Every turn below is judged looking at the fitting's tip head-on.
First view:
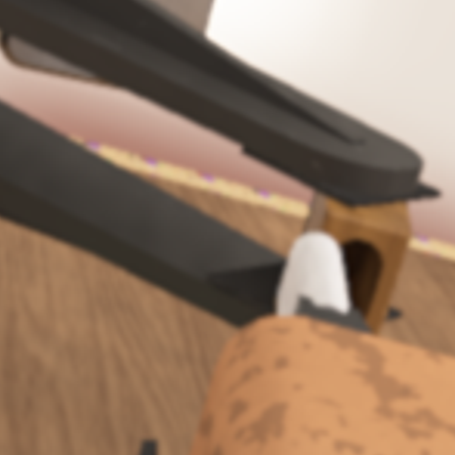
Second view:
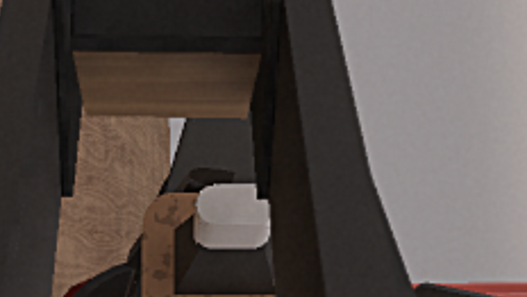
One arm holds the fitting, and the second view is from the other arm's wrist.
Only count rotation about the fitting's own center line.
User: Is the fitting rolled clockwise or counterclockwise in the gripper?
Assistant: counterclockwise
